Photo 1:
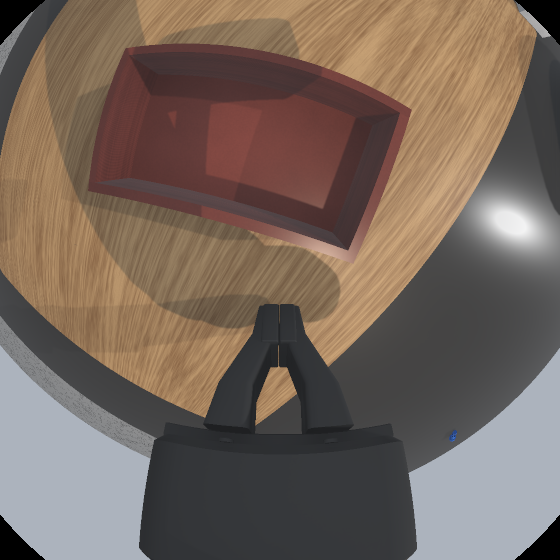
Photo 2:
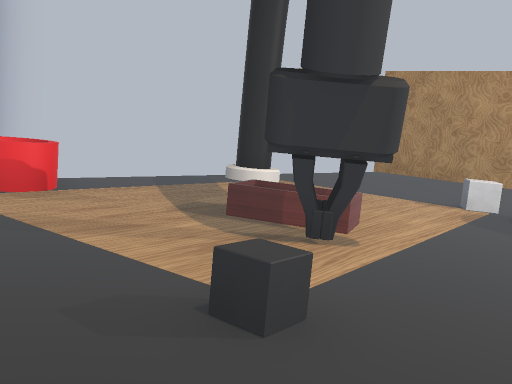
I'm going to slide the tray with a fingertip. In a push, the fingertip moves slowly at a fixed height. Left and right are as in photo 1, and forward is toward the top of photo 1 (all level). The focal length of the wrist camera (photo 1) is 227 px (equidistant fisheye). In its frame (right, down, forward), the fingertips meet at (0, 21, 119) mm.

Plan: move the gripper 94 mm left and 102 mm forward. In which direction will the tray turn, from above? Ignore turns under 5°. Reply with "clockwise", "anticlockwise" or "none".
clockwise
